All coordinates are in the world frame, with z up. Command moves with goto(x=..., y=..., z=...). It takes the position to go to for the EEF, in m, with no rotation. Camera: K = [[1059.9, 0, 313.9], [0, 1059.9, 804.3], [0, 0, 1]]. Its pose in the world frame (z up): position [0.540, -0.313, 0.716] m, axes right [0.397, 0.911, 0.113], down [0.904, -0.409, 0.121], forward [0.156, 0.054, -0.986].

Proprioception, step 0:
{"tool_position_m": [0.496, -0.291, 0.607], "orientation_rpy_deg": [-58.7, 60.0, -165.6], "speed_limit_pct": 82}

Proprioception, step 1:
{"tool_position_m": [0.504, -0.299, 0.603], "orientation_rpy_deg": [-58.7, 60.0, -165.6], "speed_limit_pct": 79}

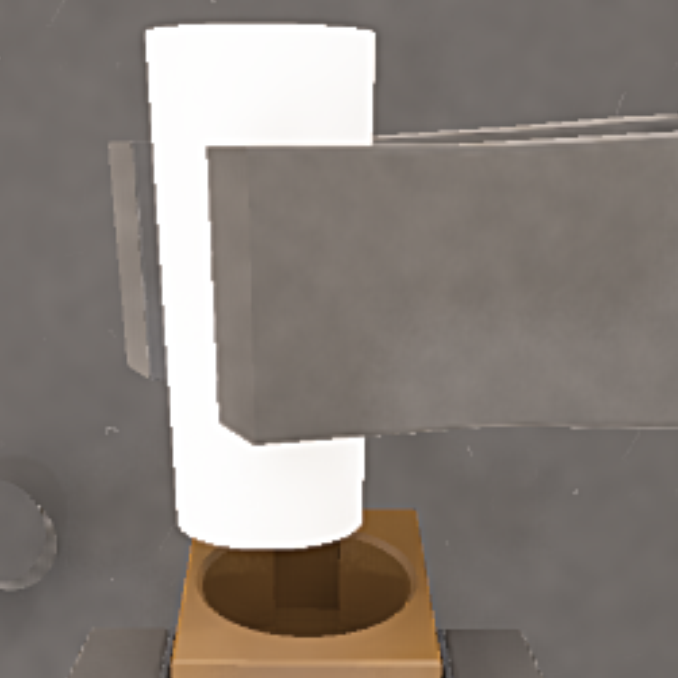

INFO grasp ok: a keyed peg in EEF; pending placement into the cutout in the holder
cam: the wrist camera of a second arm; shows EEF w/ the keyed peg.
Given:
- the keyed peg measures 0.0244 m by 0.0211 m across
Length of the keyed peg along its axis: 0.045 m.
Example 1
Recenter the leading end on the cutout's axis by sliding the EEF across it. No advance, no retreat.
goto(x=0.508, y=-0.297, z=0.607)
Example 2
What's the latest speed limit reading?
79%
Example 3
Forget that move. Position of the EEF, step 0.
[0.496, -0.291, 0.607]
